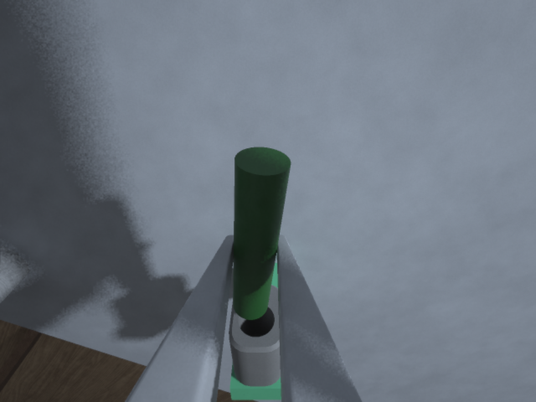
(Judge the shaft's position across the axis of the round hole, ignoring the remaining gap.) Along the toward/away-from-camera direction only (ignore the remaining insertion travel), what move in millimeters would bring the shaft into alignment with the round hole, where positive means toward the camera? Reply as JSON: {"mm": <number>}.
{"mm": 4.3}

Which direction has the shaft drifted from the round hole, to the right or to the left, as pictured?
It has drifted to the left.

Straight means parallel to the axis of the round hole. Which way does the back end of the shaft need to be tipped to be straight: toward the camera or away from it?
The back end needs to be tipped away from the camera.

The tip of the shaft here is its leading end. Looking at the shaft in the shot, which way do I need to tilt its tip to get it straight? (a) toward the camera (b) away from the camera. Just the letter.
a

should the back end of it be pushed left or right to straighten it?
left

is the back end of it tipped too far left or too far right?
right
